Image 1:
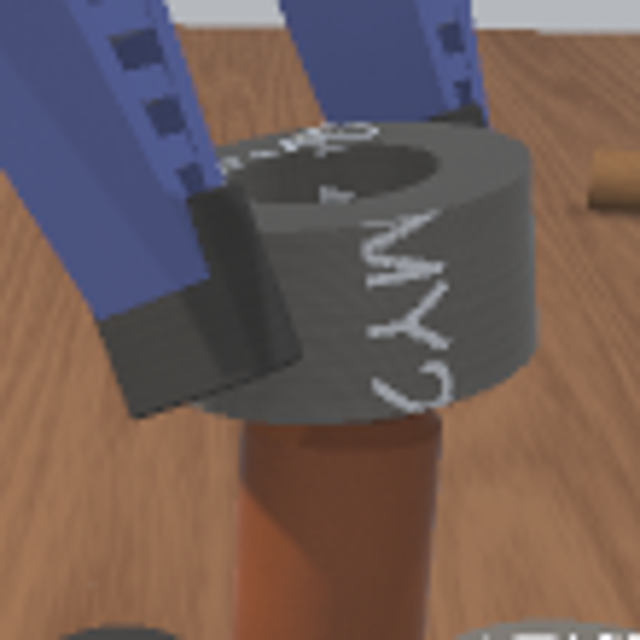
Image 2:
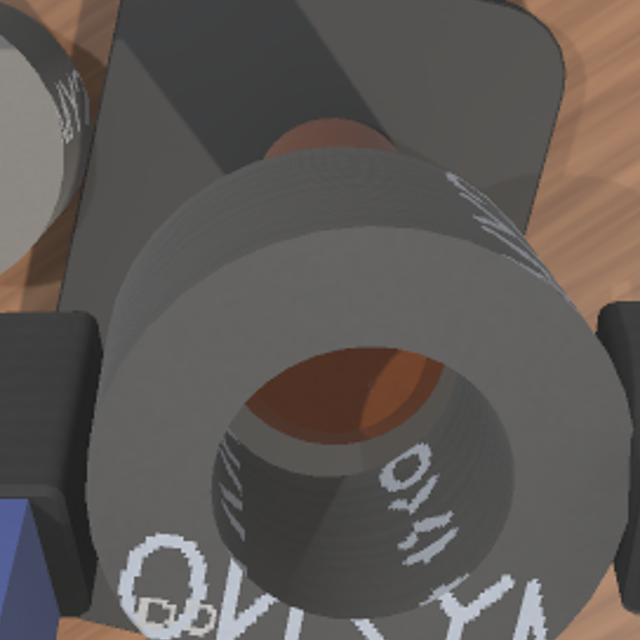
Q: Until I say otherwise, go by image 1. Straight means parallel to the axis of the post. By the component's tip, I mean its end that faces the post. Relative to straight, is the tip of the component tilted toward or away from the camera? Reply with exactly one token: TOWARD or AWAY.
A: AWAY
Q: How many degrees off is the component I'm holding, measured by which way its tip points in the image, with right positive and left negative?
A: 7°
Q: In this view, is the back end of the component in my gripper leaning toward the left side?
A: Yes
